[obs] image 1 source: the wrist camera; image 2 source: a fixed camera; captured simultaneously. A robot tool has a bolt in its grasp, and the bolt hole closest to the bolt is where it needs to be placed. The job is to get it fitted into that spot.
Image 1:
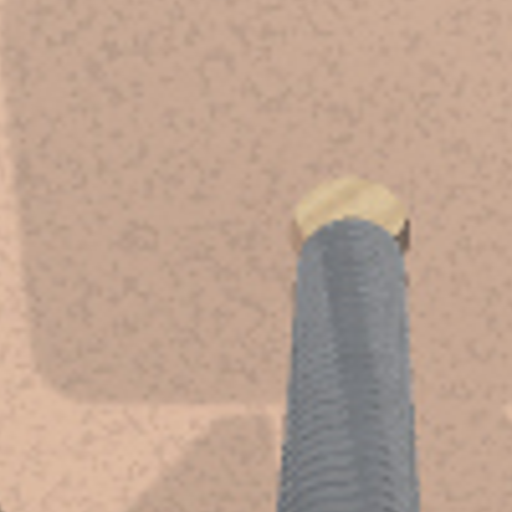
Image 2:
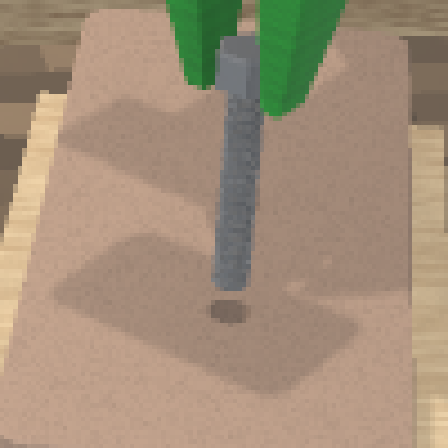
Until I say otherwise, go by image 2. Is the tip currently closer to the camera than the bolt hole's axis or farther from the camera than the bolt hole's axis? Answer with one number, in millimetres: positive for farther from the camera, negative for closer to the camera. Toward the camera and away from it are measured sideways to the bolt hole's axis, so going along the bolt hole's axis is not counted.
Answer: 0
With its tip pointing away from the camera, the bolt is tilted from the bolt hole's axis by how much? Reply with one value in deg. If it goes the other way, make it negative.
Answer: 0
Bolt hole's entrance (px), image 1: [349, 234]
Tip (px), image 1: [351, 266]
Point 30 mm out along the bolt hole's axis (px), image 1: [347, 428]
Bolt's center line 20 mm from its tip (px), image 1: [349, 397]
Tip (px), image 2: [230, 282]
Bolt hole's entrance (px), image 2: [229, 311]
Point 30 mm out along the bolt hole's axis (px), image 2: [240, 183]
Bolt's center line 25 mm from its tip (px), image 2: [239, 175]
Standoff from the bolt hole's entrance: 7 mm
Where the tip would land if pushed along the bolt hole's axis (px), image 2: [227, 312]
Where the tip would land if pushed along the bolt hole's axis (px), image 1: [351, 228]
